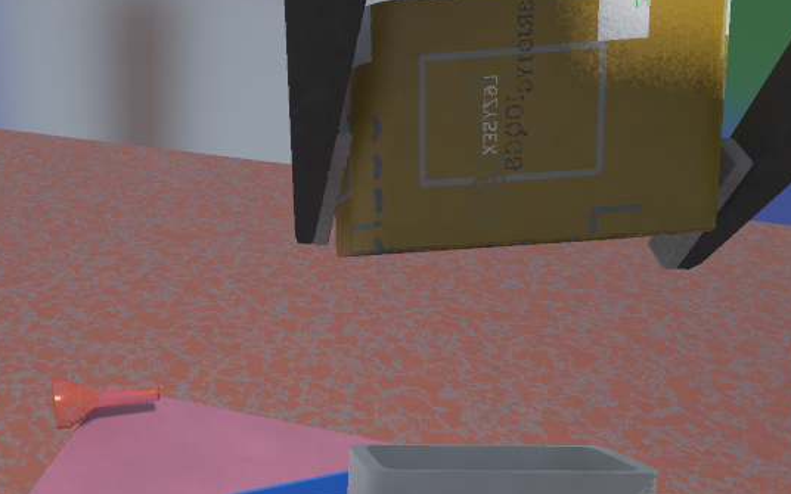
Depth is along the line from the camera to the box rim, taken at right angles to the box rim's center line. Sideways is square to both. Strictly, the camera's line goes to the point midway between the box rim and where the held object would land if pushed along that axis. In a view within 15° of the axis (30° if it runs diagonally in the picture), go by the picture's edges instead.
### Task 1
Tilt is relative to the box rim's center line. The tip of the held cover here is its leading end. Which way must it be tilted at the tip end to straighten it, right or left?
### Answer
left

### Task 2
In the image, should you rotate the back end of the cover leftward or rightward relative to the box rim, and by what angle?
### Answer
Rightward, 3°

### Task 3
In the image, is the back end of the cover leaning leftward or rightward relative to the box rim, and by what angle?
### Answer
Leftward, 3°
